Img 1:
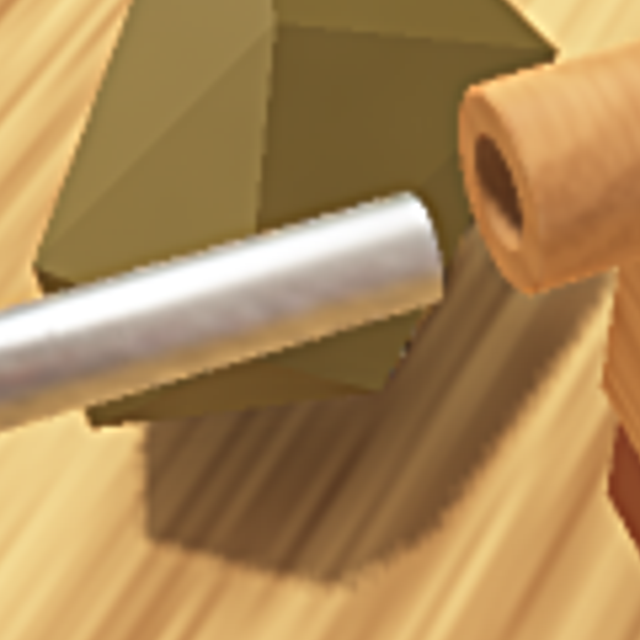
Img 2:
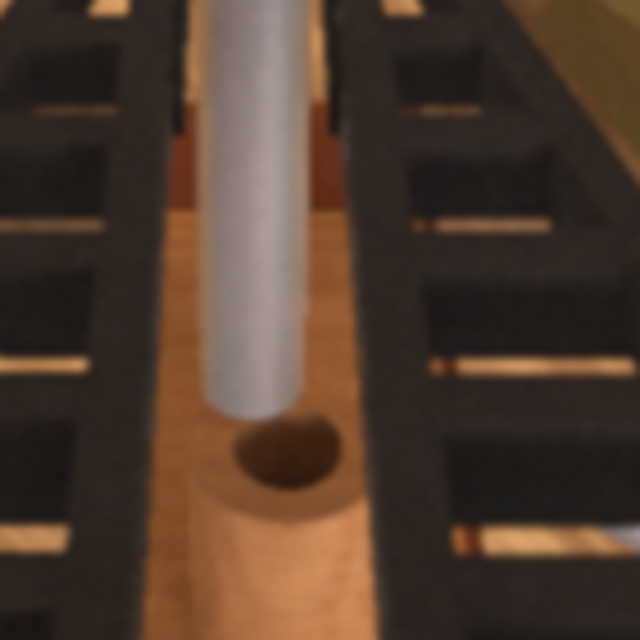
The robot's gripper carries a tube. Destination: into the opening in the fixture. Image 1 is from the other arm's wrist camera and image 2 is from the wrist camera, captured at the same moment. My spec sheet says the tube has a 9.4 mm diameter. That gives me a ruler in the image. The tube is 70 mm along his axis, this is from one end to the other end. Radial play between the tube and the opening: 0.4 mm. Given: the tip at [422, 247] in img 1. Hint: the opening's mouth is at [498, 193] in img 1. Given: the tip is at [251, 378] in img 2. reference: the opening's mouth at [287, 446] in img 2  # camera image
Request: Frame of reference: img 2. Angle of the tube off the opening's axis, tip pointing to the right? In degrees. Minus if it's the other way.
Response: -1
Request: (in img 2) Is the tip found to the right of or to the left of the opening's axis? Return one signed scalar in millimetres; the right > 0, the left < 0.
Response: -3.2
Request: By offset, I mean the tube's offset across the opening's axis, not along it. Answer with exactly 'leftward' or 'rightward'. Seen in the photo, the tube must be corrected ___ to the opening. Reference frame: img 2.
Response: rightward
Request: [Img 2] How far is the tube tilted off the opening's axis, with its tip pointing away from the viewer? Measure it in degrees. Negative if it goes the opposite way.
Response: 1
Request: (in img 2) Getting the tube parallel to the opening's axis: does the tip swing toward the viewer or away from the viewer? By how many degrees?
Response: toward, 1 deg
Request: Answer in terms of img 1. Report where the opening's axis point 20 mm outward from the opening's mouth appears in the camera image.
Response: [275, 261]
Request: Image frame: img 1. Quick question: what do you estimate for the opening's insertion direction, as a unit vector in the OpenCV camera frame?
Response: [0.93, -0.32, 0.20]
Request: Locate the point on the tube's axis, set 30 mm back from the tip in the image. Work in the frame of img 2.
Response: [253, 105]
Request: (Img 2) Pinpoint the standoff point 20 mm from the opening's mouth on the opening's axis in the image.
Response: [287, 274]
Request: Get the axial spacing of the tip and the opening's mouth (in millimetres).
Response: 8.3 mm
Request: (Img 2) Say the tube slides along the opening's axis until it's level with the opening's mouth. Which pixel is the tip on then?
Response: [252, 448]
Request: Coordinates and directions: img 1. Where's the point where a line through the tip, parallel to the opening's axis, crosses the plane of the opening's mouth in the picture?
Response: [514, 218]
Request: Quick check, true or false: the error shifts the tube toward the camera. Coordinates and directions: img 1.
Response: True
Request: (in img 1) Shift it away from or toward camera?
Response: Away
